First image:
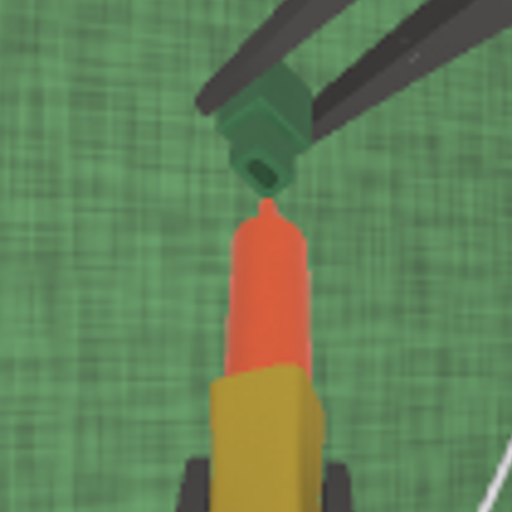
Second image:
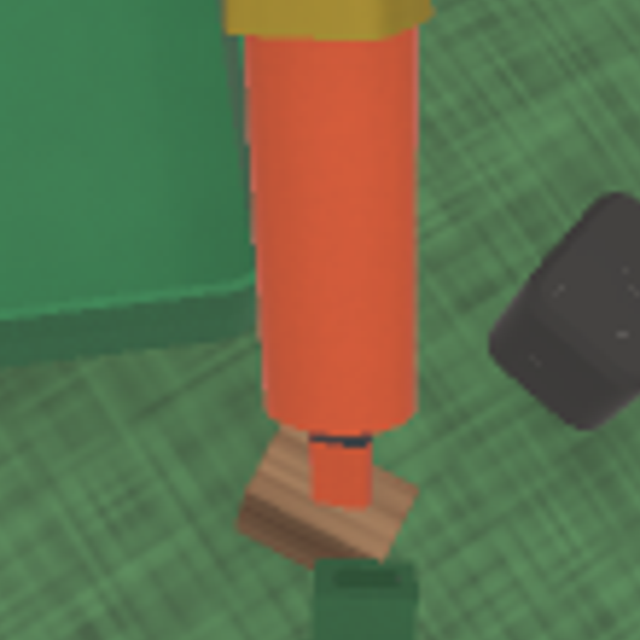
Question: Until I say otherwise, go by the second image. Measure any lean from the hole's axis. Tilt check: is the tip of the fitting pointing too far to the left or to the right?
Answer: right
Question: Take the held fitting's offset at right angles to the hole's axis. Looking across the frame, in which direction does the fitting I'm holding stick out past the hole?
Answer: To the left.
